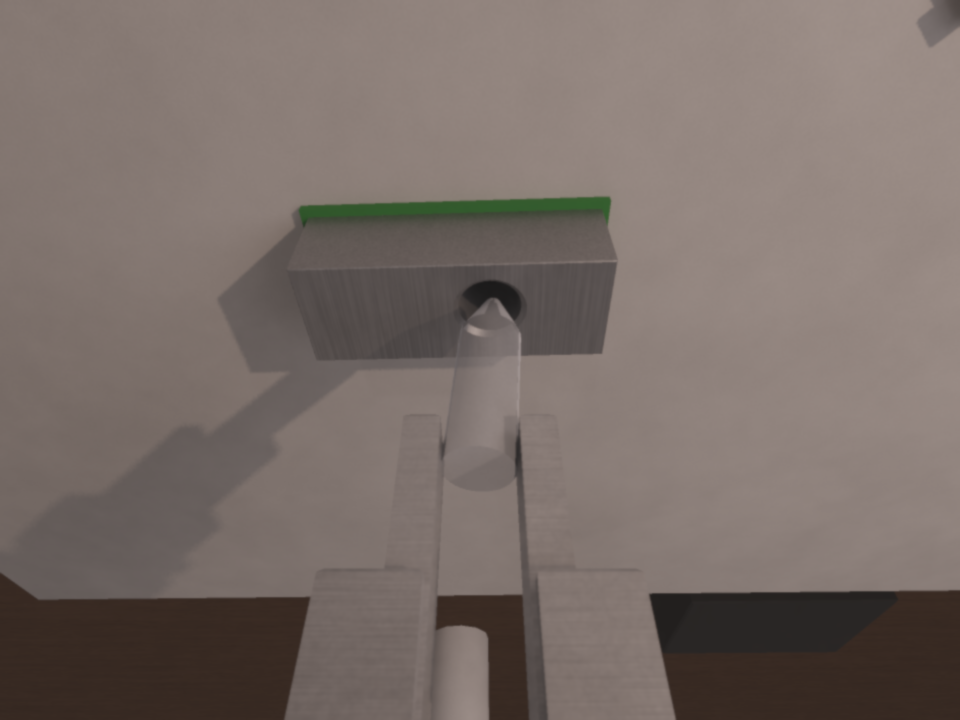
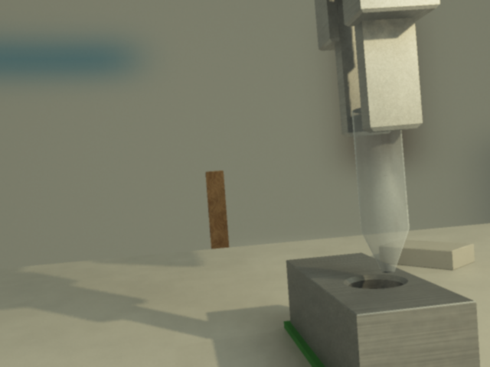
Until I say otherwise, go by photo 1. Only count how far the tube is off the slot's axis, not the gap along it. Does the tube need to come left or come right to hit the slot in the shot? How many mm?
Left, 1.0 mm

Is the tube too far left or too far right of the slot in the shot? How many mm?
Right, 1.0 mm

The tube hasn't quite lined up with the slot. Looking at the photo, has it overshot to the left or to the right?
It has overshot to the right.

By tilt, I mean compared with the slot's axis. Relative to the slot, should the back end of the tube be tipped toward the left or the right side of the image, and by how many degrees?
Toward the right side, 4 degrees

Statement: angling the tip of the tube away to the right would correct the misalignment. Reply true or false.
false

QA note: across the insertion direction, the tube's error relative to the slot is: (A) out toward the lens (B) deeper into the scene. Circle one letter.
A

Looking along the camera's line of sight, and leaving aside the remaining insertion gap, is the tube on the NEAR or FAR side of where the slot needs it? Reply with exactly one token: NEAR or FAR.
NEAR

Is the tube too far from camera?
No
